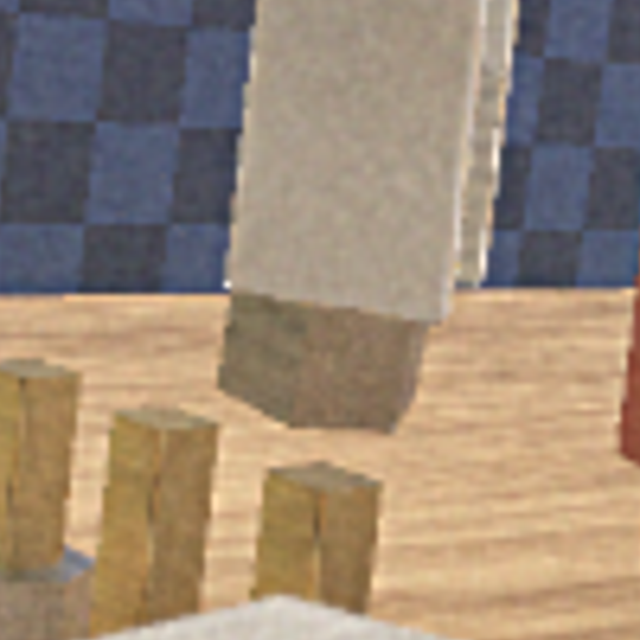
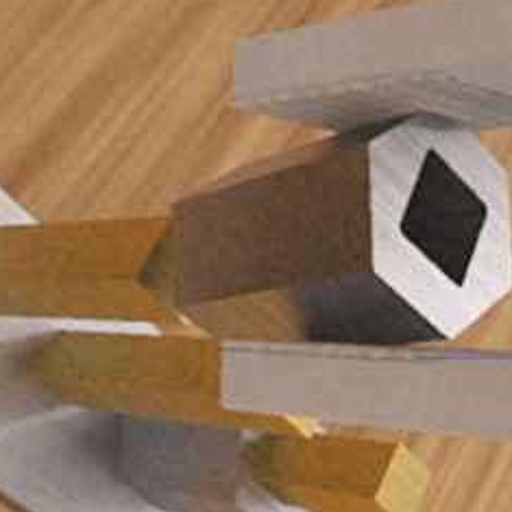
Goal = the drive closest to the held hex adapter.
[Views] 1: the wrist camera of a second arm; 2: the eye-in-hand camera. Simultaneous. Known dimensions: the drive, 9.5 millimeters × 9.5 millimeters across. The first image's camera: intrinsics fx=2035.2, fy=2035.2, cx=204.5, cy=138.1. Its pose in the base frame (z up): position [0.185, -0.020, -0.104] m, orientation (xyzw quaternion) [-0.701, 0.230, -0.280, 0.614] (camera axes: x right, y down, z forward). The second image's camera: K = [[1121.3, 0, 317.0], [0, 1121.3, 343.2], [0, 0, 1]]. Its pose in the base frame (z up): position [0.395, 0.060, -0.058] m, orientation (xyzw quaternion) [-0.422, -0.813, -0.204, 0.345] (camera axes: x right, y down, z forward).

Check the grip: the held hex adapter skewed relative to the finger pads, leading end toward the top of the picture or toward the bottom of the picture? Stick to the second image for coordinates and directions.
Down
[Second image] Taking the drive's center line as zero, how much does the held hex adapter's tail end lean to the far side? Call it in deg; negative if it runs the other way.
-3.9
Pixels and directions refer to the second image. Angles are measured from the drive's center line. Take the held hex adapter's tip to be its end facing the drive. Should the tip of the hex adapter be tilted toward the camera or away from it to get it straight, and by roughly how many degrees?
Toward the camera, 3.9°
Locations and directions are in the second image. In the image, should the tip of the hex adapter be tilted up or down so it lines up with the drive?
up
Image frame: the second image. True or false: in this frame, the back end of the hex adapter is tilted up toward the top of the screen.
True
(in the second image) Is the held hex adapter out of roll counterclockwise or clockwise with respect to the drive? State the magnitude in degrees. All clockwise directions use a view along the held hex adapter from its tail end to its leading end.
Counterclockwise, 2.1°
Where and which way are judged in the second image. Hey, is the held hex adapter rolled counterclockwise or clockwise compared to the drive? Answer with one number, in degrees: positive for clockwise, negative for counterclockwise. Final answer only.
-2.1
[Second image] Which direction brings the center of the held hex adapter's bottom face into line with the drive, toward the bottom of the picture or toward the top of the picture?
Down
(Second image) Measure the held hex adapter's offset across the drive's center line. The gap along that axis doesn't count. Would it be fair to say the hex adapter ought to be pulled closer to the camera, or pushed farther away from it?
pulled
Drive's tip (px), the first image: (324, 475)
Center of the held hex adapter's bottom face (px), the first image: (316, 396)
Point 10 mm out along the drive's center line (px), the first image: (335, 385)
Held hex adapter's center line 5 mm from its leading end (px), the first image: (323, 352)
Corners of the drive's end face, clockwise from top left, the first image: (262, 468), (323, 460), (386, 483), (324, 491)
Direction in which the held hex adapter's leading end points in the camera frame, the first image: [-0.15, 0.96, 0.23]
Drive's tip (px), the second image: (180, 270)
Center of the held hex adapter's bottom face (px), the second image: (242, 263)
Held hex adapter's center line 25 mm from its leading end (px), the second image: (406, 227)
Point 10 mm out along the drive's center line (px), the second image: (239, 269)
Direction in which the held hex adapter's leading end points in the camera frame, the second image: [-0.68, 0.09, 0.73]
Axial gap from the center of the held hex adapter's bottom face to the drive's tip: 8.6 mm
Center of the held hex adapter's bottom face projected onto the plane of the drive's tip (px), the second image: (192, 264)
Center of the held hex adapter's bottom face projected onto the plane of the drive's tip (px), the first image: (306, 474)
